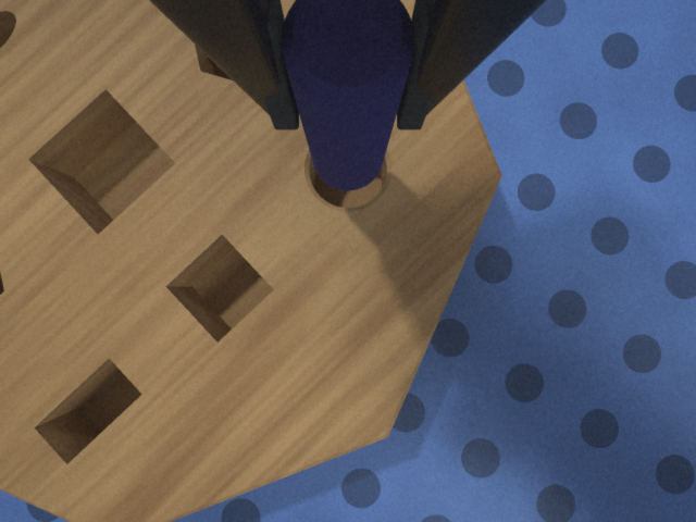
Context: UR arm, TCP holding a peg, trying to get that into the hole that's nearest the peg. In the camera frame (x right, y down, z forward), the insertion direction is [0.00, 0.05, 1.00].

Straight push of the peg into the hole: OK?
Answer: Yes. It's lined up and straight, so guide it straight in.
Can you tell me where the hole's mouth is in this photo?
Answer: (348, 168)
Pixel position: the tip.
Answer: (347, 157)
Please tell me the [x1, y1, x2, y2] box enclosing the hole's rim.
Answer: [308, 129, 387, 207]
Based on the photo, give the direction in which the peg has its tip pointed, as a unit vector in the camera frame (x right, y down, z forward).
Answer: [0.00, 0.05, 1.00]
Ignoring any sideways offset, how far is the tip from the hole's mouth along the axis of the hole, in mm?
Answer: Hard to tell from nearly end-on: probably 10 to 27 mm. A side view would settle it.
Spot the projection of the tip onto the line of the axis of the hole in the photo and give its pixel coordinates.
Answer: (348, 153)
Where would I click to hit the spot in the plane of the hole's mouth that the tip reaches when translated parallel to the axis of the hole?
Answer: (347, 172)
